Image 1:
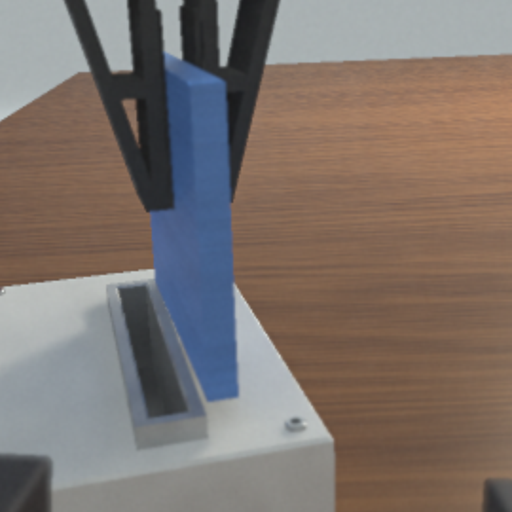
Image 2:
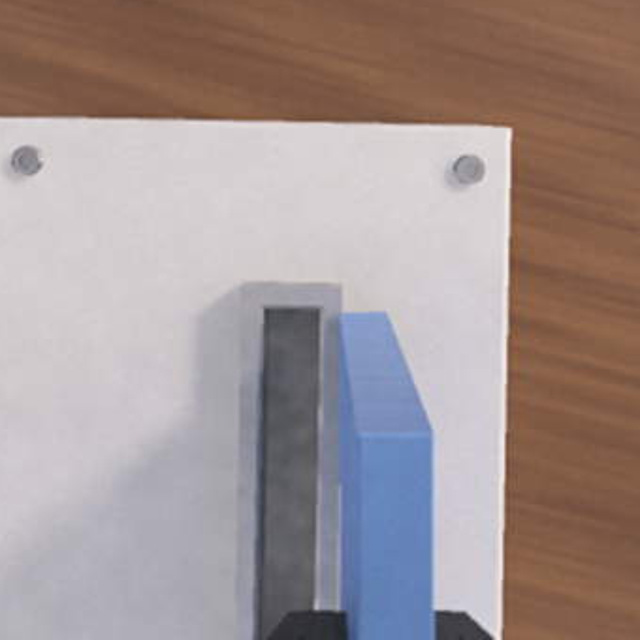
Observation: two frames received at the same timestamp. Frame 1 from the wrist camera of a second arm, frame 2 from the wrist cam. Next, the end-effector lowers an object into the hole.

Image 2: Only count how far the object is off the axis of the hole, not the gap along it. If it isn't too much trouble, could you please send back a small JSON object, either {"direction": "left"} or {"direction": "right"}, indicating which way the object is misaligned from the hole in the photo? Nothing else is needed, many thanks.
{"direction": "right"}
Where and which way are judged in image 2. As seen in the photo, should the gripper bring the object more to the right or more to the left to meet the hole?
It should bring it more to the left.
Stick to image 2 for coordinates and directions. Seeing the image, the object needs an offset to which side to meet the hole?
The left
